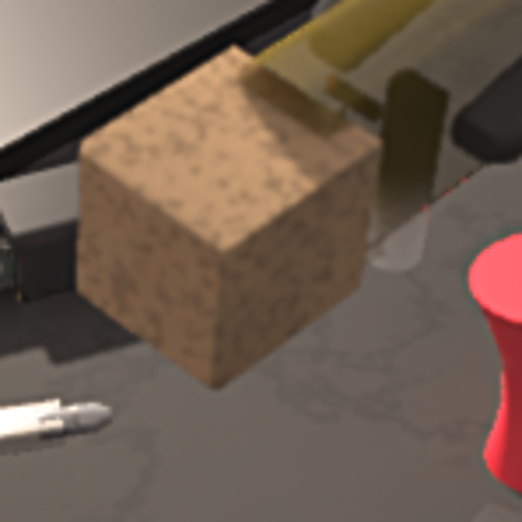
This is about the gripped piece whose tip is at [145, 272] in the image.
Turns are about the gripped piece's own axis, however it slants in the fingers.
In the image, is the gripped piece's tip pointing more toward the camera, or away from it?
toward
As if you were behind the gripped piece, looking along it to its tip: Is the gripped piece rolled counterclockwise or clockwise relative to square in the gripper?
clockwise
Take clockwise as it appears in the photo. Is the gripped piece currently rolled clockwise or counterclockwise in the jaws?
counterclockwise
